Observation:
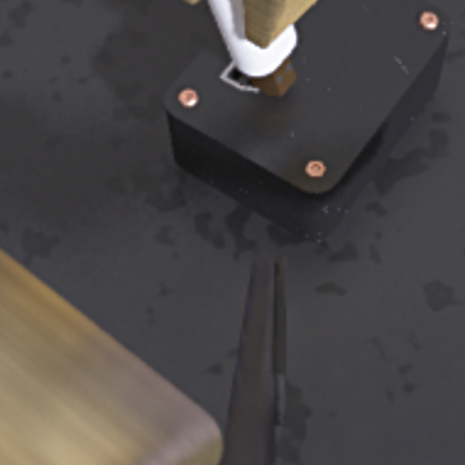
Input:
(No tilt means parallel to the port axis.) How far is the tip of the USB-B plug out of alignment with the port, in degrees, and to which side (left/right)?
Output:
12.3 degrees, right

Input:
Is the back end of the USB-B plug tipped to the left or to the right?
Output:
left

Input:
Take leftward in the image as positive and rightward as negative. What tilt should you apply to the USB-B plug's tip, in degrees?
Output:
12.3°

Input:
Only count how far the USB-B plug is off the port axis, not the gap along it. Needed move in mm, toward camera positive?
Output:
-4.6 mm

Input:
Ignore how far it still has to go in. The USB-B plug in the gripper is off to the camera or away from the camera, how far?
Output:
To the camera, 4.6 mm.

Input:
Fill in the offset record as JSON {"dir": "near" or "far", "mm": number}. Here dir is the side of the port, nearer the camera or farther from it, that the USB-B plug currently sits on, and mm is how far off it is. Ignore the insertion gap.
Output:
{"dir": "near", "mm": 4.6}

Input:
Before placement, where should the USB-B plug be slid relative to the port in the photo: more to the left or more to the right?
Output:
It should be slid more to the left.

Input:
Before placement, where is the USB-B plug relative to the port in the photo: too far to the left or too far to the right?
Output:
It's too far to the right.

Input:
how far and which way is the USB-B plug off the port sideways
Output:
6.3 mm right
